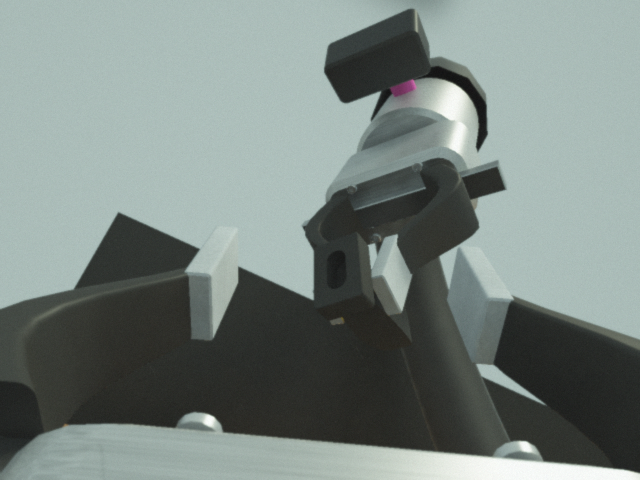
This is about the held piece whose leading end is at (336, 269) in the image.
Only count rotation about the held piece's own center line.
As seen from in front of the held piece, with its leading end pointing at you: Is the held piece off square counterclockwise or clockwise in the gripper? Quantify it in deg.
counterclockwise, 8°
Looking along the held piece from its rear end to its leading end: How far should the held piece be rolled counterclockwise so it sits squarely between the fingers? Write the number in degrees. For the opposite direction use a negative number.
8
